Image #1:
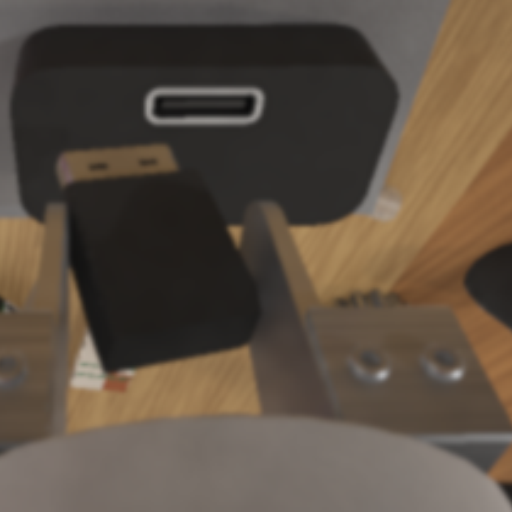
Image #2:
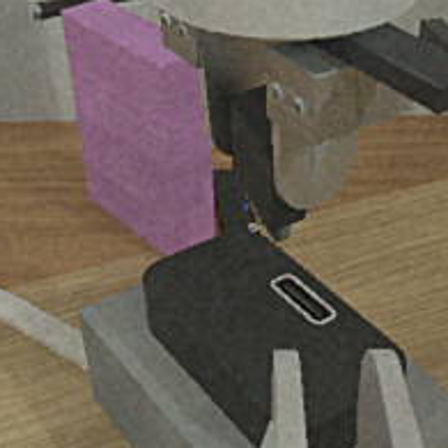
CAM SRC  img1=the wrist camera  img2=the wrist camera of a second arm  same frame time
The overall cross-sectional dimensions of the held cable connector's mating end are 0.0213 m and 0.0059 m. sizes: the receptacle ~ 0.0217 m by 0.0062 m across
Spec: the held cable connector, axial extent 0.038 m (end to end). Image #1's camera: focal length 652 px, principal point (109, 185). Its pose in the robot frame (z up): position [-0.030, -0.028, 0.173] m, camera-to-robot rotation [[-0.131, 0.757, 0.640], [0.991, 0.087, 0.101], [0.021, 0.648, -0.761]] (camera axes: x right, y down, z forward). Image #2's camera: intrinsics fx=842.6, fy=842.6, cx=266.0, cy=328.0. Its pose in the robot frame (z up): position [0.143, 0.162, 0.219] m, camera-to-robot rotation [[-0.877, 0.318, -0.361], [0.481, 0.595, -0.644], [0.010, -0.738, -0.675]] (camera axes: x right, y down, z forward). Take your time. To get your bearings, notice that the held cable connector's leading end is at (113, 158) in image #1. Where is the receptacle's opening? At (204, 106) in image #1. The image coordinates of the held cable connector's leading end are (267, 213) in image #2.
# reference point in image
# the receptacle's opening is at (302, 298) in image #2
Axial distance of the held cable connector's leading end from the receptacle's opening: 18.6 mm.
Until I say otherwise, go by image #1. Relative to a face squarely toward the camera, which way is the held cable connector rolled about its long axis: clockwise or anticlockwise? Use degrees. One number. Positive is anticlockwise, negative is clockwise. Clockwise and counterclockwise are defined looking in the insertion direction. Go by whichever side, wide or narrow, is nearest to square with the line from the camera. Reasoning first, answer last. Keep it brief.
Across its tip, its midline runs from (57, 163) to (167, 154)
Square to the camera, that would run from (59, 179) to (168, 137)
So it's rolled about 25° clockwise
Answer: -25
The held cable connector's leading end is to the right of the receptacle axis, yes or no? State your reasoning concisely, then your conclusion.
Tip at (113, 158), receptacle at (204, 106)
Gap along the axis ≈ 18.6 mm
Pushed straight in, it lands at (111, 102)
Its miss has a component of 91.3 px to the left
Scale that way ≈ 4.87 px/mm
Offset = 91.3 / 4.87 = 18.7 mm
Answer: no
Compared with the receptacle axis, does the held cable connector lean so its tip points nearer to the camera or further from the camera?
nearer
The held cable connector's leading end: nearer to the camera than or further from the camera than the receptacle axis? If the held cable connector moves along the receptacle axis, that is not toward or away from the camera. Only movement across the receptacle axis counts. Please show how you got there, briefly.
Image #1: tip at (113, 158), receptacle at (204, 106)
Image #2: tip at (267, 213), receptacle at (302, 298)
Let g be the gap along the axis, d the offset away from image #1's camera, and s the offset to the right in image #1
s ≈ -18.7 mm
In image #1 it looks 5.3 mm out along the axis: 0.57 g + 0.82 d + 0.1 s = 5.3
In image #2 it looks 24.2 mm out along the axis: 0.76 g - 0.49 d - 0.42 s = 24.2
Solving: g = 18.7 mm, d = -4.3 mm
Answer: nearer
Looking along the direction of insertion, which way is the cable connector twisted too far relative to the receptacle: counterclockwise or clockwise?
clockwise
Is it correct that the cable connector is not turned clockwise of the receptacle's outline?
No
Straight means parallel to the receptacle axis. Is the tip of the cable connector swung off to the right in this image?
No.
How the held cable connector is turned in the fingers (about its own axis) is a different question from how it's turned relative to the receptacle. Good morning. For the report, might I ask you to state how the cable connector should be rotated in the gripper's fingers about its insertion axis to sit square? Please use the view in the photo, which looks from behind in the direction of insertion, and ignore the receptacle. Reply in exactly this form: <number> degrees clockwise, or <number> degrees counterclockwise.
10 degrees counterclockwise
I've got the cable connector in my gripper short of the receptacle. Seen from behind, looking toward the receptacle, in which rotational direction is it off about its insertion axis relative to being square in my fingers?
Clockwise
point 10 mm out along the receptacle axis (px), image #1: (210, 134)
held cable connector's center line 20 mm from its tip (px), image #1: (147, 246)
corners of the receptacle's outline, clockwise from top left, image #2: (272, 283), (288, 275), (334, 314), (317, 323)
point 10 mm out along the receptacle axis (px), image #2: (304, 271)
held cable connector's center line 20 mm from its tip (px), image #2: (269, 168)
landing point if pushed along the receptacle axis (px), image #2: (267, 264)
